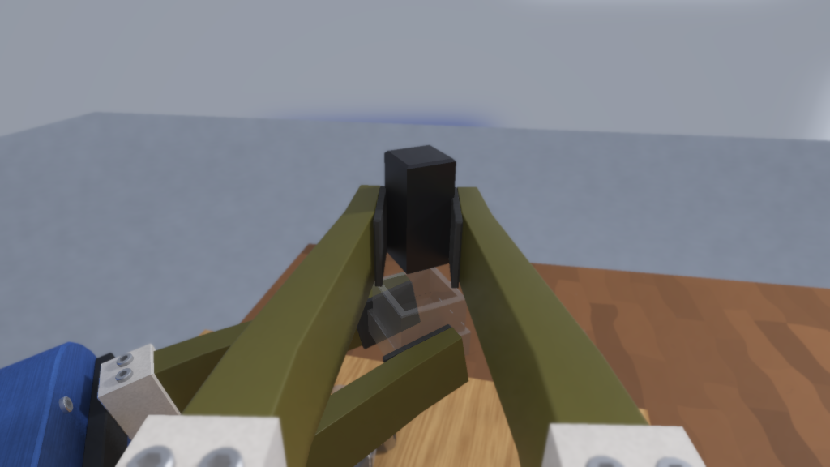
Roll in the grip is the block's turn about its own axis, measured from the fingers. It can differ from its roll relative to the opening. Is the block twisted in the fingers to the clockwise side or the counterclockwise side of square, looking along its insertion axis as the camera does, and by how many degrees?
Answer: the counterclockwise side, 27 degrees

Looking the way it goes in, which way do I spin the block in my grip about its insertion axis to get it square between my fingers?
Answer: Clockwise

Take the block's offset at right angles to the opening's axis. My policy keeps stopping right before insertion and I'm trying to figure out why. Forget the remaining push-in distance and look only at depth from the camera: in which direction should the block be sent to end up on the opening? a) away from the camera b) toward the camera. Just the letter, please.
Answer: a
